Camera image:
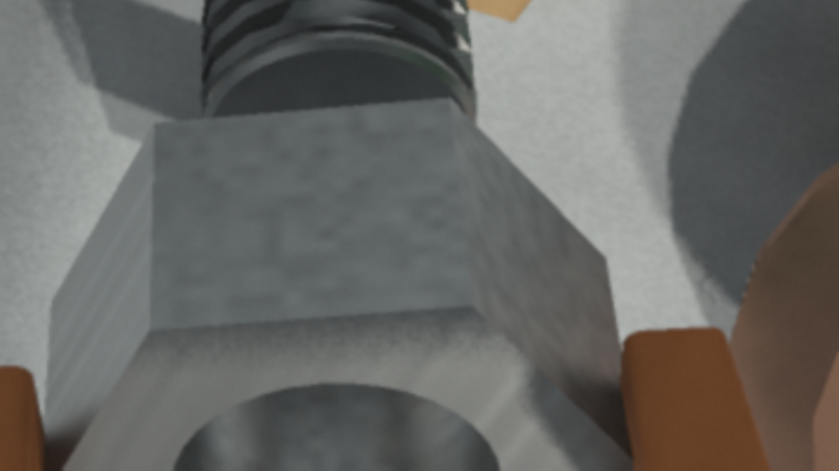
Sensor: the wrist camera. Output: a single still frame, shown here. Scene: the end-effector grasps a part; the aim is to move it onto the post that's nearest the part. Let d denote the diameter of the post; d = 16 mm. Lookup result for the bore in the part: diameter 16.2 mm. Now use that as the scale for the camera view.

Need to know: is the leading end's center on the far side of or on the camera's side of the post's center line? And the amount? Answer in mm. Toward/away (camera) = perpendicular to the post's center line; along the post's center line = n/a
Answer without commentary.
1 mm to the far side
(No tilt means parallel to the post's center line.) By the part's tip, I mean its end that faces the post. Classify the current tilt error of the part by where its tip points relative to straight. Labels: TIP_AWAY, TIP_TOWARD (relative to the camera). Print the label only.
TIP_AWAY
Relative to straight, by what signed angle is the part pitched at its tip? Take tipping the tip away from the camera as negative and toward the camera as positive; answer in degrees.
-4°
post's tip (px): x=339, y=136
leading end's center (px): x=325, y=275
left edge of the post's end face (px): x=209, y=139
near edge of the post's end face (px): x=336, y=49
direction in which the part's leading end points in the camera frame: [0.02, -0.63, 0.78]
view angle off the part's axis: 49 degrees
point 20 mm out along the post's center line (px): x=350, y=444
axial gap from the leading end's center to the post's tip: 9 mm
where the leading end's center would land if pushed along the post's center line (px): x=321, y=143
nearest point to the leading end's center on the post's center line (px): x=344, y=269
